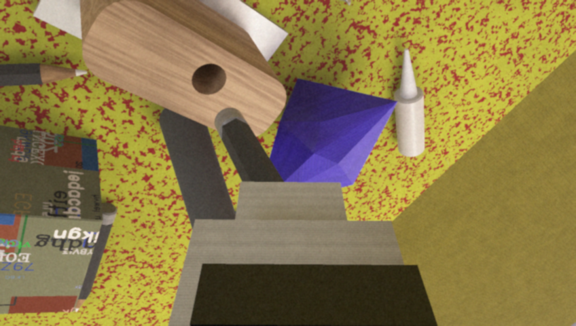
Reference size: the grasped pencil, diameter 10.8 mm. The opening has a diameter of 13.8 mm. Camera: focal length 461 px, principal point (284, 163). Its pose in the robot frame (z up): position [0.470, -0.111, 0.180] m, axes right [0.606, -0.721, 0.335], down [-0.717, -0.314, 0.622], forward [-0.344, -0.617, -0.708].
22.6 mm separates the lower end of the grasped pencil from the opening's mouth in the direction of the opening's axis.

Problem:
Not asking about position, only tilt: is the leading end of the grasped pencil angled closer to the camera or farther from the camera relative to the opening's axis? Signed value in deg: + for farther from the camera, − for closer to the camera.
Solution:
8
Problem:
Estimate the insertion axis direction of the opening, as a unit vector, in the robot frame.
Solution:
[0.00, 0.00, -1.00]
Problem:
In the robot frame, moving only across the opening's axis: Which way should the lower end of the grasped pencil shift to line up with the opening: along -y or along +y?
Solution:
+y
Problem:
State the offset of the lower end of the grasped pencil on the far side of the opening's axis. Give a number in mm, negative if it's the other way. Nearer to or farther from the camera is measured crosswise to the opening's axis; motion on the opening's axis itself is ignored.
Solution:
4.7
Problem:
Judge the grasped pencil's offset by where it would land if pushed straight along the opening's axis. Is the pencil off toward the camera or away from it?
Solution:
away
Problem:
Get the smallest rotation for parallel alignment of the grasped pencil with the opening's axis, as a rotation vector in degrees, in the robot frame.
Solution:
[5, -6, 0]
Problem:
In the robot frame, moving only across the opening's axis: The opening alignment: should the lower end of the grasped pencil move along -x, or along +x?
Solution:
+x
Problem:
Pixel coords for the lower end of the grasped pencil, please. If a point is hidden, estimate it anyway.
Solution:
(228, 119)
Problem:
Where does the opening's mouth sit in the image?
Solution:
(209, 79)
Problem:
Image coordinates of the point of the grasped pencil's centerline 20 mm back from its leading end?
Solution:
(242, 146)
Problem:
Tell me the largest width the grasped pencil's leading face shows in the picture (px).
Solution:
24
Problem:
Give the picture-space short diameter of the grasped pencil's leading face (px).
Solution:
21
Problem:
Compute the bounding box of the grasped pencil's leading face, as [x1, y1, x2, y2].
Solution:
[216, 108, 239, 130]
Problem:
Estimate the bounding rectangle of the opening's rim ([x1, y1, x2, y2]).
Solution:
[191, 63, 226, 94]
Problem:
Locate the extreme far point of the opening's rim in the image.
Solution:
(215, 93)
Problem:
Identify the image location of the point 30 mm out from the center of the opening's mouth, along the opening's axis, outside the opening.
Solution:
(228, 122)
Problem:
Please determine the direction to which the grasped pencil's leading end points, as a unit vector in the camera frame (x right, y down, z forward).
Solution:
[-0.34, -0.51, 0.79]
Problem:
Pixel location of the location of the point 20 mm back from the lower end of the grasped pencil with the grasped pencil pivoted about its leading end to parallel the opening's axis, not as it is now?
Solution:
(243, 153)
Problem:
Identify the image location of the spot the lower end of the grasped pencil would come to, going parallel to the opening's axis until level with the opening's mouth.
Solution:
(214, 88)
